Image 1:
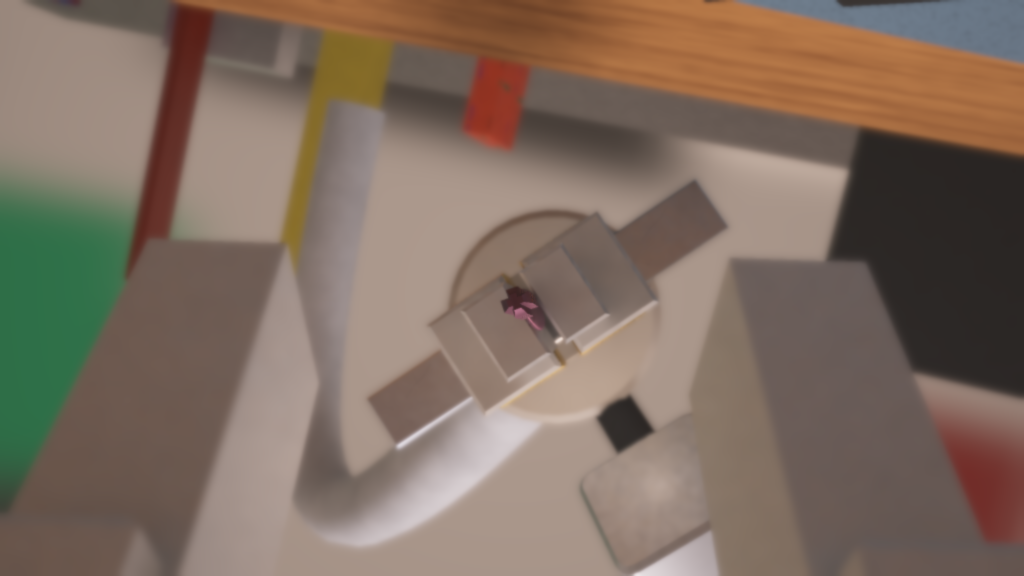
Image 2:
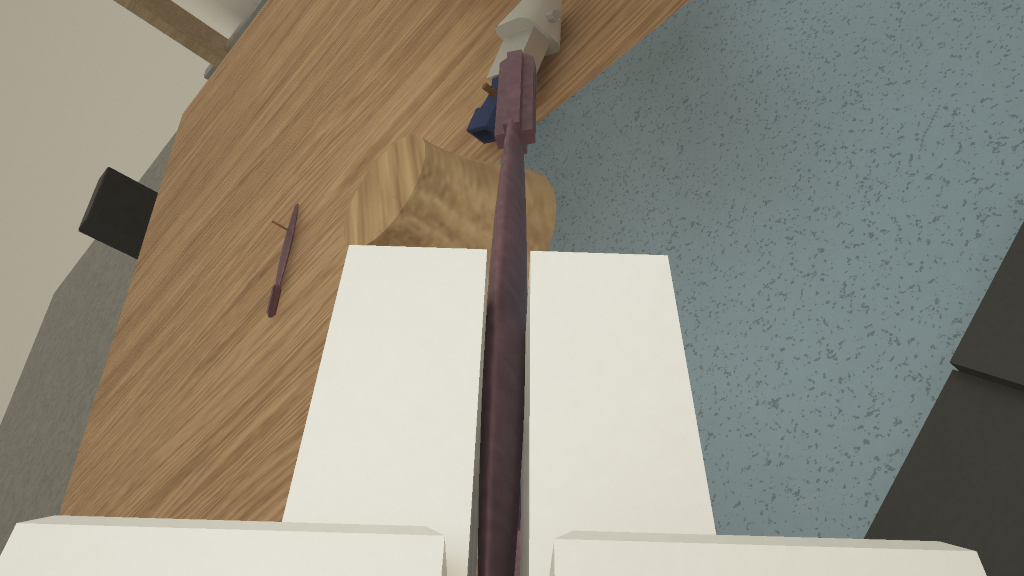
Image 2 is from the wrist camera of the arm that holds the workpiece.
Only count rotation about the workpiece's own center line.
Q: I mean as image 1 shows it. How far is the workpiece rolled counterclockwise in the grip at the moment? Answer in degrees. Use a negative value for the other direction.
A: -14.0

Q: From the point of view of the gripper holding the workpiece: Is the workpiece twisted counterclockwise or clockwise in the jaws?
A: counterclockwise

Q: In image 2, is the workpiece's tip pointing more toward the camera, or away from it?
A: away

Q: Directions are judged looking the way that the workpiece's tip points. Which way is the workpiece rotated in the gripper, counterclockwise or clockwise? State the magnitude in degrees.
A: counterclockwise, 14.0 deg

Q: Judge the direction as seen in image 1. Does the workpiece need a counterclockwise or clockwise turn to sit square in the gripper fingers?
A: counterclockwise
